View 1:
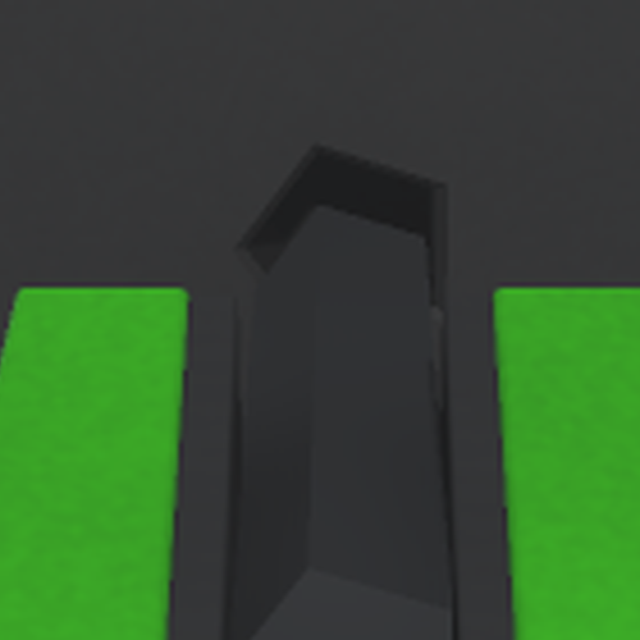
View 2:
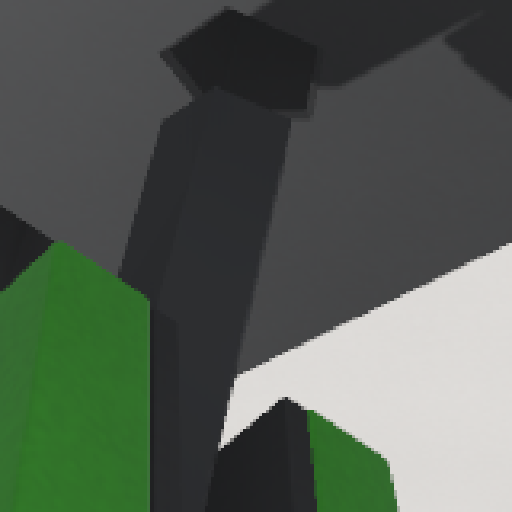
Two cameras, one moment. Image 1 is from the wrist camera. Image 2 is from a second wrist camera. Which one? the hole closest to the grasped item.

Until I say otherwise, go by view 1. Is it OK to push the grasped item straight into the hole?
Yes. It's lined up and straight, so push it straight in.
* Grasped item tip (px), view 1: (348, 289)
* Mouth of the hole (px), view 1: (350, 251)
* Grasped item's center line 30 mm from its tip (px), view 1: (348, 536)
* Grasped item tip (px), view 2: (231, 135)
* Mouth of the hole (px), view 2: (246, 71)
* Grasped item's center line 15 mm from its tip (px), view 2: (187, 306)
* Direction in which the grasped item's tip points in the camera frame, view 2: [0.22, -0.77, 0.60]
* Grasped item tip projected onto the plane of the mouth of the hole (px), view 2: (247, 72)
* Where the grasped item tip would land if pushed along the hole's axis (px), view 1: (348, 250)
